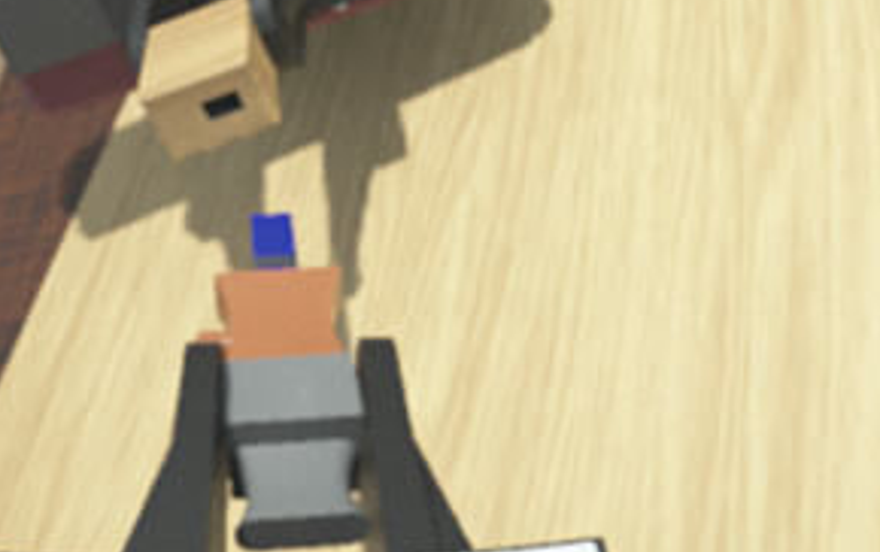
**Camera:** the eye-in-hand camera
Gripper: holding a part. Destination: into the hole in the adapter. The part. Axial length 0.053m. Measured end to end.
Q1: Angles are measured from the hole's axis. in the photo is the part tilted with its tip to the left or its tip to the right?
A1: left
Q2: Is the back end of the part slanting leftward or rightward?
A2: It slants rightward.
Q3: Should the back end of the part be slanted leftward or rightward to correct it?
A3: It should be slanted leftward.
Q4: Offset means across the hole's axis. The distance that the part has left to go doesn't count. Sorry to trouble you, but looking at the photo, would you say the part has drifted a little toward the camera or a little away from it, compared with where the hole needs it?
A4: away
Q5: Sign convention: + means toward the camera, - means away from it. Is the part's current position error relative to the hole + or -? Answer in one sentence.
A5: The error is -.
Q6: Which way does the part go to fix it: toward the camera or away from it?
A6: Toward the camera, 2.4 mm.
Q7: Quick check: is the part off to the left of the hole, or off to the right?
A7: It's off to the right.
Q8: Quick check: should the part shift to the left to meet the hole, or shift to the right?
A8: It should shift to the left.
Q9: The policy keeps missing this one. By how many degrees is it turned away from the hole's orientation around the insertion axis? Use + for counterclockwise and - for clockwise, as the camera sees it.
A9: -21°
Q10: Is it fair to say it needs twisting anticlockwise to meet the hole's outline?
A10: Yes
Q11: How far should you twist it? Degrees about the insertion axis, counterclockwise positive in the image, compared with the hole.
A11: +21
